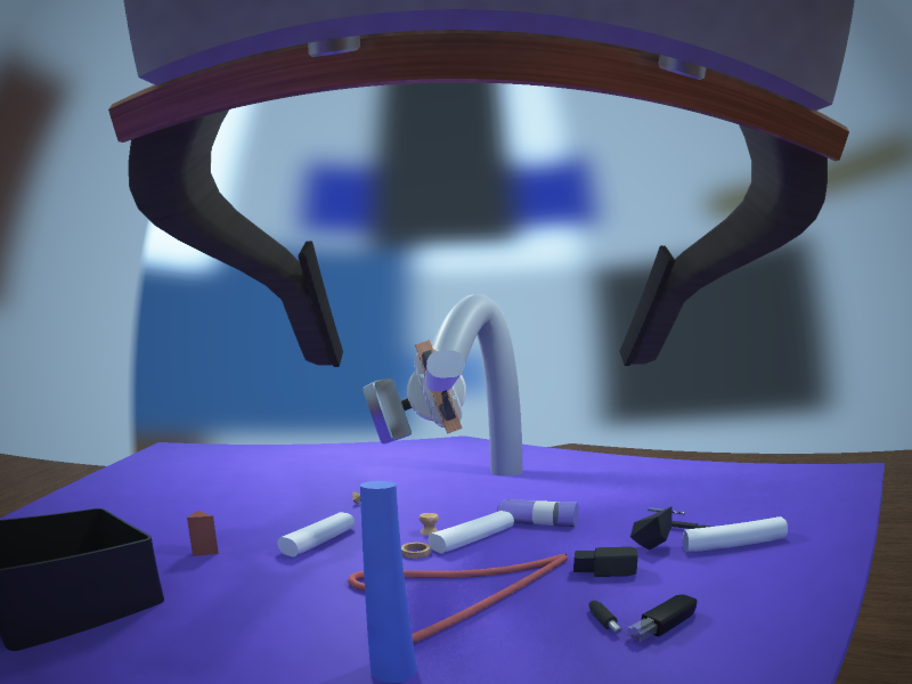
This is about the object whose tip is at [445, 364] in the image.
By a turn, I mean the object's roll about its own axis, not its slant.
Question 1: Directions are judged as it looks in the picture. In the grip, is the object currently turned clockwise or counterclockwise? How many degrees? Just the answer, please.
18° clockwise
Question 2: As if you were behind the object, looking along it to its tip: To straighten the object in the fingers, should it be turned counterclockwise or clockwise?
clockwise
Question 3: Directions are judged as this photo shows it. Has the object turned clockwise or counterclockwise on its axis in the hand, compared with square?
clockwise
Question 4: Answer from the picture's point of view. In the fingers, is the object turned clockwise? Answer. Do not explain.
yes
